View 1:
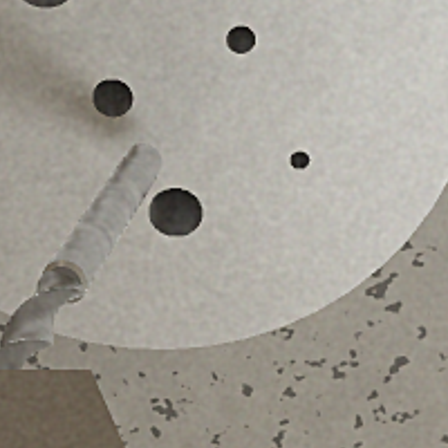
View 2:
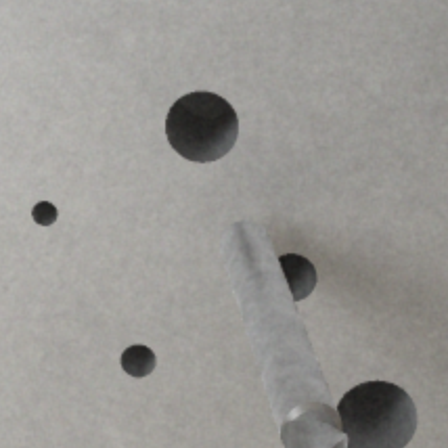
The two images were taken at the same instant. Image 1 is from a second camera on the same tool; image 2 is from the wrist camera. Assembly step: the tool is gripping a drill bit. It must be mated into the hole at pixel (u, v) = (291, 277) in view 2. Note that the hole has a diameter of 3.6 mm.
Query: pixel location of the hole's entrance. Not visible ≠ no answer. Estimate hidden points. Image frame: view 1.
(112, 98)
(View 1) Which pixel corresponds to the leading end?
(144, 161)
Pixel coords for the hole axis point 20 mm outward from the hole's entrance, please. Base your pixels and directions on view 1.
(88, 203)
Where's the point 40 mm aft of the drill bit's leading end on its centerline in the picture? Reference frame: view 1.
(12, 361)
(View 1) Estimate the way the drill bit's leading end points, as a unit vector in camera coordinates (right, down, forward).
[0.21, -0.46, 0.86]
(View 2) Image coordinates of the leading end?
(244, 241)
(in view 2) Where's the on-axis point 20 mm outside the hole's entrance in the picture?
(296, 375)
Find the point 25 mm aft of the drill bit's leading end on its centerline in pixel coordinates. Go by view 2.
(305, 412)
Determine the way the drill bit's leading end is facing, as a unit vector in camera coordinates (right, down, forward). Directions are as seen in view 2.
[-0.24, -0.38, 0.89]
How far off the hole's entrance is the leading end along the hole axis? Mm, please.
4.1 mm
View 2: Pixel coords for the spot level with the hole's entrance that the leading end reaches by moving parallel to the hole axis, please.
(244, 225)
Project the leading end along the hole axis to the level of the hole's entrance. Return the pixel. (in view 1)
(147, 140)
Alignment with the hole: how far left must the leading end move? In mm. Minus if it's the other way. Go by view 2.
-3.2
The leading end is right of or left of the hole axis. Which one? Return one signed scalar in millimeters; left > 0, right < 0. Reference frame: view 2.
3.2
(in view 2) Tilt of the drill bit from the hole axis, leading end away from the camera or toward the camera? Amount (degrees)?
toward, 7°
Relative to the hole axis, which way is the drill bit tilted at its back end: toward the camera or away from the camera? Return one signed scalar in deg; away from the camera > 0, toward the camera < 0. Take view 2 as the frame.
7
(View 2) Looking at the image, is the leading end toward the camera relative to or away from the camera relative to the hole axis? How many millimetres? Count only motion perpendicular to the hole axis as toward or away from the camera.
toward, 3.8 mm
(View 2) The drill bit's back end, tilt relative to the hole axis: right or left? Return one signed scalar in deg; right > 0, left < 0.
8
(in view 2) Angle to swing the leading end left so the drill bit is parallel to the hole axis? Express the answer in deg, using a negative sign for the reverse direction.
-8
